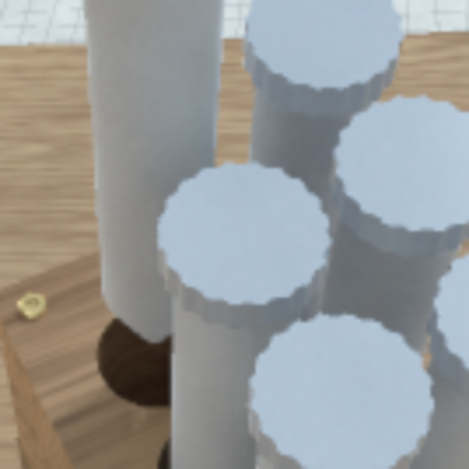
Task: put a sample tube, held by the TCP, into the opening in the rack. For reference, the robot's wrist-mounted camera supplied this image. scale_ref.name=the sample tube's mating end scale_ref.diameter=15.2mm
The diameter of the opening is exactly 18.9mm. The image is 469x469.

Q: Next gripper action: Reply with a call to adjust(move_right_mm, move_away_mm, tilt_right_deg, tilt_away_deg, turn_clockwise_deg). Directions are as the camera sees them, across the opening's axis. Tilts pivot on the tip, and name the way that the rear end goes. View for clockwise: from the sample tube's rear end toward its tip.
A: adjust(0.4, 0.0, 0, 0, 0)
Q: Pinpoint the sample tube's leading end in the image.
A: [154, 332]
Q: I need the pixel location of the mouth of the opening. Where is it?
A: [156, 354]
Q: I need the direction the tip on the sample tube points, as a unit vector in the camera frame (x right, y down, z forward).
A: [0.00, 0.48, 0.88]
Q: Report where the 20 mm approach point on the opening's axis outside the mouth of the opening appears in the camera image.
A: [157, 286]
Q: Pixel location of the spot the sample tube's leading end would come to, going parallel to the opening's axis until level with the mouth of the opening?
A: [154, 354]
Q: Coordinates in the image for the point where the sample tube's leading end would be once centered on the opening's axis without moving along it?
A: [157, 331]
